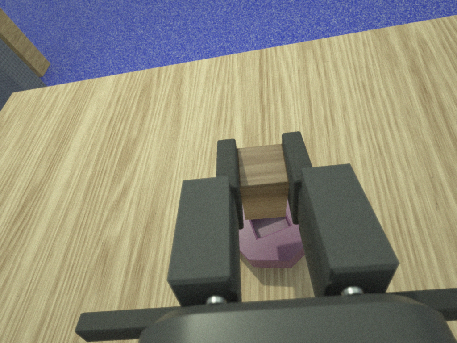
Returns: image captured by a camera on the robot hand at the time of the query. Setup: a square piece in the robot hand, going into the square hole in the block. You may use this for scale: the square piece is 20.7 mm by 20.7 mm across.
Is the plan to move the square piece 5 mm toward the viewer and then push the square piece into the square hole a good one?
Not yet. That move goes the wrong way. Tilt the square piece's top 7 deg to the left and 3 deg away from the viewer, pivoting on its tip. Roll it 14 deg anticlockwise, as seen from its top. Move the square piece 5 mm away from the viewer. Then guide it straight in.

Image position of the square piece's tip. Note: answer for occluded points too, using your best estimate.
(263, 200)

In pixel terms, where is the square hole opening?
(267, 216)

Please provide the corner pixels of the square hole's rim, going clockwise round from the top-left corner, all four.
(246, 208), (277, 196), (290, 225), (257, 238)

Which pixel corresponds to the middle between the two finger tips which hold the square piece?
(259, 157)

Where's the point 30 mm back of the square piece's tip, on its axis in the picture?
(262, 171)

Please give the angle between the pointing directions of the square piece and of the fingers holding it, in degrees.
73 deg

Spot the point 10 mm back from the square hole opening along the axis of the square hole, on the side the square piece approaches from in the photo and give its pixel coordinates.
(265, 210)

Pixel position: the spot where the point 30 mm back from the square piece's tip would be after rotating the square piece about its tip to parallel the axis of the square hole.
(253, 171)

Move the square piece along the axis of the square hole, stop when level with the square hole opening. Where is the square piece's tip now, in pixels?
(270, 223)
